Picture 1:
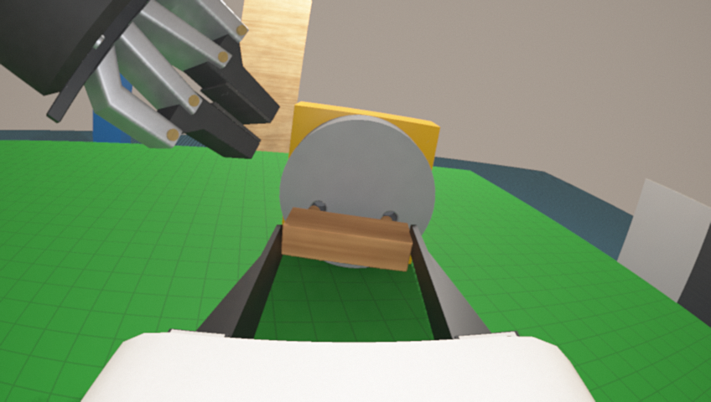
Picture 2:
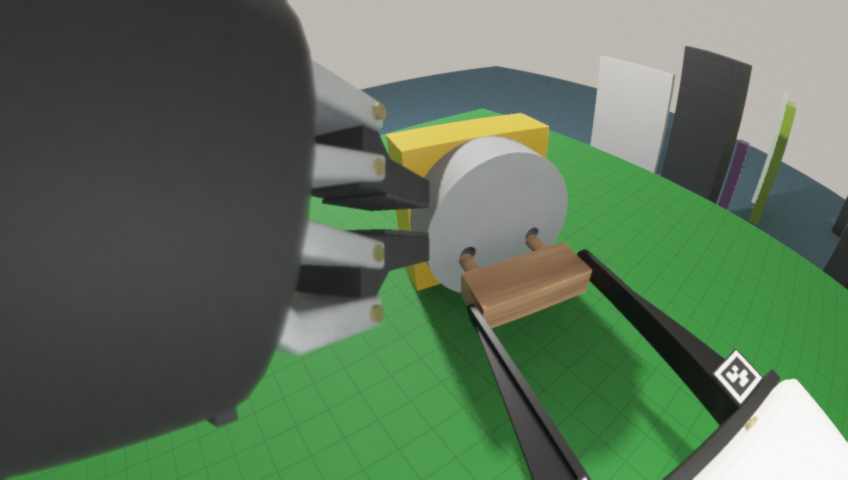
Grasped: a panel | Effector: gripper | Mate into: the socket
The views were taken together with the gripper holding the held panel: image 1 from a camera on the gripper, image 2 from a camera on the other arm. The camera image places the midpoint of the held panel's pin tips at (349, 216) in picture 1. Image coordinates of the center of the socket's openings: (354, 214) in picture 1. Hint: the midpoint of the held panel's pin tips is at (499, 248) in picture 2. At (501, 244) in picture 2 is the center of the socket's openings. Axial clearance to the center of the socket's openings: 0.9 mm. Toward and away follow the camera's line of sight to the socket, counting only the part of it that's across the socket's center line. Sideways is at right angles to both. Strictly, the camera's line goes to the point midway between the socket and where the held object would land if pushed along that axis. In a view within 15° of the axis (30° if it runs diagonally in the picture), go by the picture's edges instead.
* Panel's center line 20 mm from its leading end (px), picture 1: (348, 232)
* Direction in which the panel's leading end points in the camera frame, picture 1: [0.04, -0.33, 0.94]
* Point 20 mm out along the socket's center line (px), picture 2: (523, 268)
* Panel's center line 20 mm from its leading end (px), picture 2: (519, 273)
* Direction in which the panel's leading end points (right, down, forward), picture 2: [-0.32, -0.56, 0.76]
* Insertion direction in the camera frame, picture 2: [-0.35, -0.55, 0.75]
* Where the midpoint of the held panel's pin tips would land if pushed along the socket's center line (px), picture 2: (498, 247)
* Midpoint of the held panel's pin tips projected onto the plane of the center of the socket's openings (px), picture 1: (350, 216)
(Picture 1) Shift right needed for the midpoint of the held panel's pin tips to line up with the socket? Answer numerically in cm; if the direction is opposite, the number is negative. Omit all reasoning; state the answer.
0.2
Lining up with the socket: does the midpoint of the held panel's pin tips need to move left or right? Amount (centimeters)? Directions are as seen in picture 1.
0.2 cm right
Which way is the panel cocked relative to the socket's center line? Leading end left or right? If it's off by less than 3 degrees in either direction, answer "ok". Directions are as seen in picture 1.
ok
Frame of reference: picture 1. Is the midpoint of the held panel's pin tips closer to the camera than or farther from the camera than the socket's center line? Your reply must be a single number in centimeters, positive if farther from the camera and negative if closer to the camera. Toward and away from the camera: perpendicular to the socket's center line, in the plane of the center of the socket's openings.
0.1
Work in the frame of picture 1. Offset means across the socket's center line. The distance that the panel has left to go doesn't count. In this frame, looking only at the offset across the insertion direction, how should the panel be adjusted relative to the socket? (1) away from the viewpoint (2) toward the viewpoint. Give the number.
2
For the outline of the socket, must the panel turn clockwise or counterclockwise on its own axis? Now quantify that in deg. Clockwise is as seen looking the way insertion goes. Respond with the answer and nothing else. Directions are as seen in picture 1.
1 degree clockwise
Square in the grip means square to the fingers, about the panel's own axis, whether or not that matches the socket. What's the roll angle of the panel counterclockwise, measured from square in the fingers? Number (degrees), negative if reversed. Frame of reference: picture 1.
-8
